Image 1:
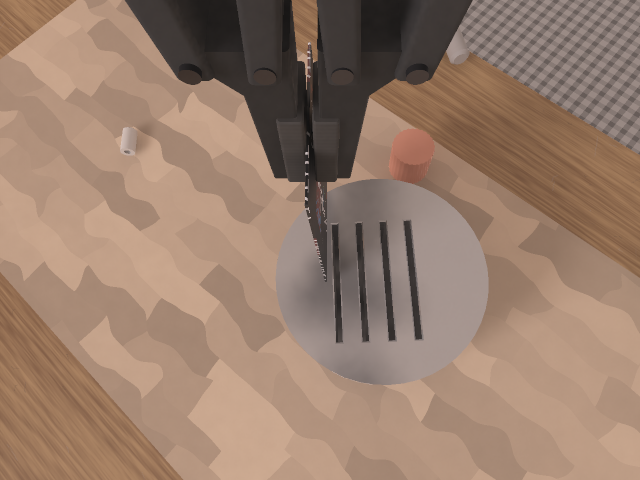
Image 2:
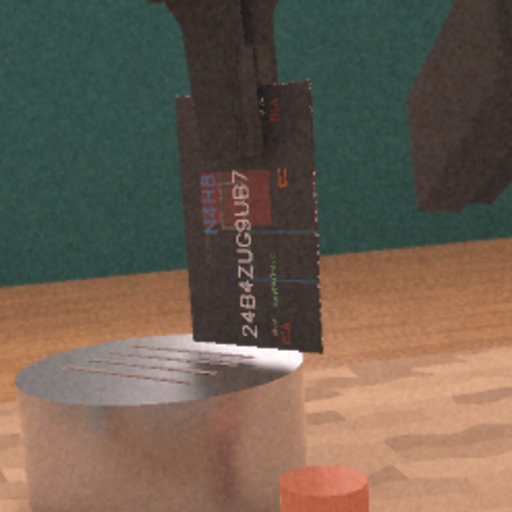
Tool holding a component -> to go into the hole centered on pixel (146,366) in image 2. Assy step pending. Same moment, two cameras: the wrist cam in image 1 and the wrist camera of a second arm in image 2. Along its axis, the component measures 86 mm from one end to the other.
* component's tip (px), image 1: (326, 226)
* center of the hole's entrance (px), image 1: (387, 278)
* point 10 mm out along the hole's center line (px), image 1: (389, 272)
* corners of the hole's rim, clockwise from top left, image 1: (379, 221), (385, 221), (395, 340), (389, 340)
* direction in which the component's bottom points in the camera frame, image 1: [0.06, 0.32, 0.95]
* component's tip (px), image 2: (254, 347)
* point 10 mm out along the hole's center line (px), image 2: (144, 337)
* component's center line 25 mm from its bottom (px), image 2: (250, 275)
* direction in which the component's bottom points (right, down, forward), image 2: [0.08, 0.97, 0.22]
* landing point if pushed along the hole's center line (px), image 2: (255, 354)
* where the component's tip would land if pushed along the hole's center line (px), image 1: (326, 228)
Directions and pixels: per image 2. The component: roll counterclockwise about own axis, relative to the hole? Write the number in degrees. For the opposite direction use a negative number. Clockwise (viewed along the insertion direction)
-2
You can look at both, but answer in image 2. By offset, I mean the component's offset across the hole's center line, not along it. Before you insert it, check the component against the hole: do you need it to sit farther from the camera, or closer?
Closer
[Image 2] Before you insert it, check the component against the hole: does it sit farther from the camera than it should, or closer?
Farther
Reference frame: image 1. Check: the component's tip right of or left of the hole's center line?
left
